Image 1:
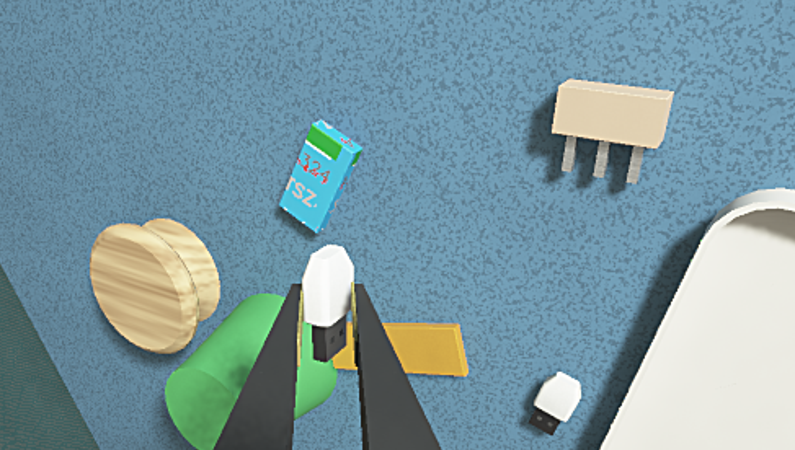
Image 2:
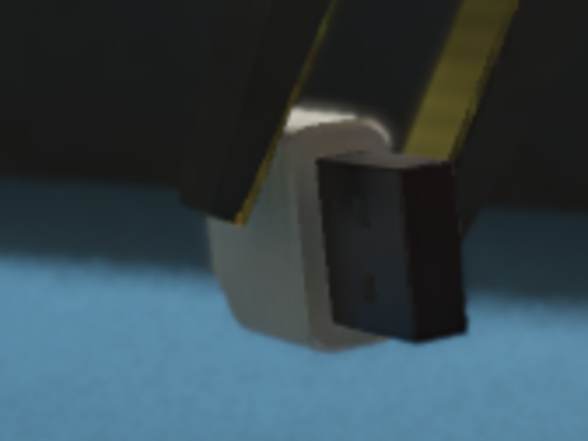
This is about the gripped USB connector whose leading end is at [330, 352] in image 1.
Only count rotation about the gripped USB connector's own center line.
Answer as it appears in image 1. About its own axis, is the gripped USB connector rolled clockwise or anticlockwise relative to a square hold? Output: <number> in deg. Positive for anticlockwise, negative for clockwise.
-30

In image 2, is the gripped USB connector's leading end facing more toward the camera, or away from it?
toward

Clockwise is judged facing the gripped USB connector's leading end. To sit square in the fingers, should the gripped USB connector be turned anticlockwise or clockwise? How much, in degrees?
30° clockwise
